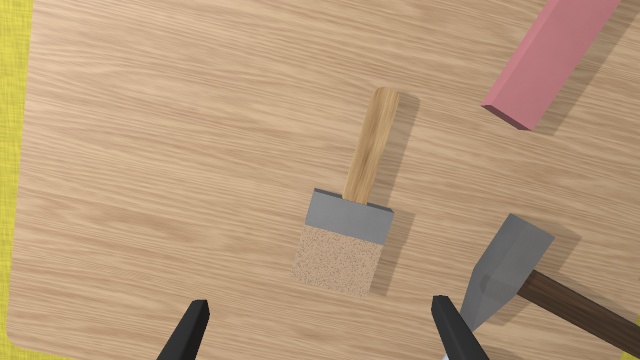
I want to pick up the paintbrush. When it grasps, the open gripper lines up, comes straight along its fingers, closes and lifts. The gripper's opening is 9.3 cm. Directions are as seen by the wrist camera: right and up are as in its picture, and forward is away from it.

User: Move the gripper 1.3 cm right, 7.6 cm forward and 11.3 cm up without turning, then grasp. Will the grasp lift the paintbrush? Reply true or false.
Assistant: false

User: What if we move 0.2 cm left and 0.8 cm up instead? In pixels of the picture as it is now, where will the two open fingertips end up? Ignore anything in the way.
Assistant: (204, 288) and (428, 284)

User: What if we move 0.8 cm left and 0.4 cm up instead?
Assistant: (189, 296) and (412, 292)

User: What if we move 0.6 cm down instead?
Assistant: (208, 321) and (431, 317)

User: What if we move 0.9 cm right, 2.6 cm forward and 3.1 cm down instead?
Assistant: (243, 351) and (432, 347)

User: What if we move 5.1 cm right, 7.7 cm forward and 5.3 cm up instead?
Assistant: (327, 179) and (474, 177)

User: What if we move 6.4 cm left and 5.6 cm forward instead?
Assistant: (127, 271) and (289, 269)

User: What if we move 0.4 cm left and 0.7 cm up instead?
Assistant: (199, 290) and (422, 286)
